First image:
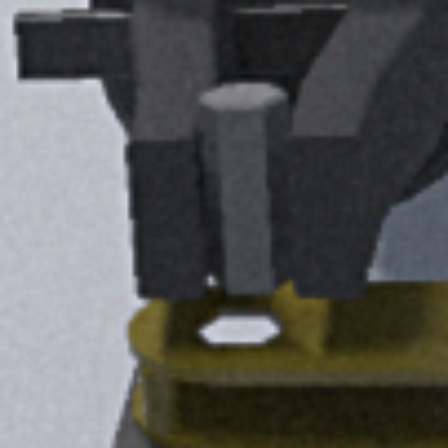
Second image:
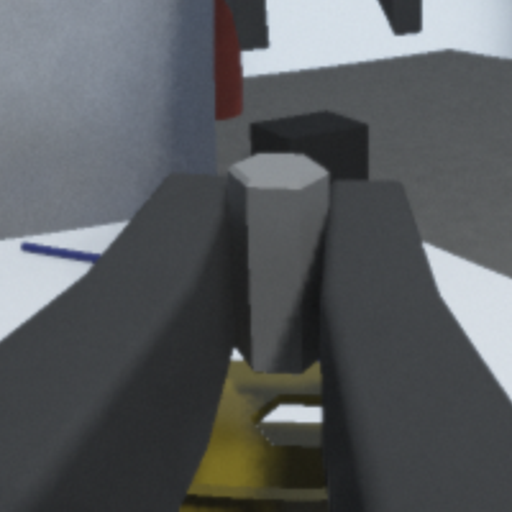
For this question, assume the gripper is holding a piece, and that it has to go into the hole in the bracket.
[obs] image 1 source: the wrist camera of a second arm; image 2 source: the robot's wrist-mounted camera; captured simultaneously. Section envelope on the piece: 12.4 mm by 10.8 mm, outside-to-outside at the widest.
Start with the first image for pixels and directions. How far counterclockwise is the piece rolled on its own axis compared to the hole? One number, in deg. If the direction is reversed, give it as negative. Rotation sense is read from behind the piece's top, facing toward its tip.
-1
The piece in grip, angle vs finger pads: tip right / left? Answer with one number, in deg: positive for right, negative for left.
0
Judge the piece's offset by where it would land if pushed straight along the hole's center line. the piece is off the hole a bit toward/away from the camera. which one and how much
toward, 4.0 mm
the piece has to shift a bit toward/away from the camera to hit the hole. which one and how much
away, 4.0 mm
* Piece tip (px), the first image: [254, 281]
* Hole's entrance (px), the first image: [239, 323]
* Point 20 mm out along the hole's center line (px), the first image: [233, 195]
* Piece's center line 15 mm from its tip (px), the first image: [248, 180]
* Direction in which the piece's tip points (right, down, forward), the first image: [0.07, 0.96, 0.27]
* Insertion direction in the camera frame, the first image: [0.07, 0.95, 0.31]
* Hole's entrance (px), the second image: [302, 419]
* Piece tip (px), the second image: [281, 353]
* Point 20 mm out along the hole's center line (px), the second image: [298, 293]
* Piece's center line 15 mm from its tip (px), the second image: [279, 258]
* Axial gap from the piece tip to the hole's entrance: 8.4 mm
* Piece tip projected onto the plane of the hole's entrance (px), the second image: [283, 403]
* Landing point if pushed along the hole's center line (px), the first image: [256, 335]
